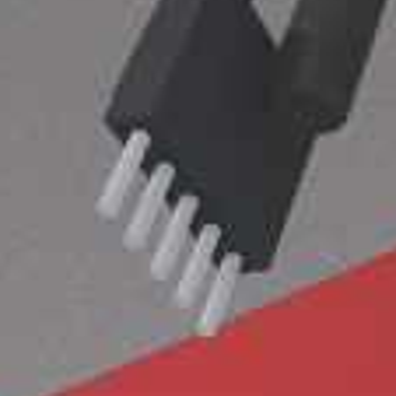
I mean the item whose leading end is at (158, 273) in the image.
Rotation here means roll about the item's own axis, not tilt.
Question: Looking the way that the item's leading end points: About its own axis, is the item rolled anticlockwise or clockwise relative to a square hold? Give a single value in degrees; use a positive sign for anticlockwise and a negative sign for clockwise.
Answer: -11.2
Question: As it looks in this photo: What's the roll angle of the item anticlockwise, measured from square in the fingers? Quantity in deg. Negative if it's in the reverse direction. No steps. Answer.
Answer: +11.2
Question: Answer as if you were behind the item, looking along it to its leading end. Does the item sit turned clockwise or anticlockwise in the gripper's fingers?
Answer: clockwise
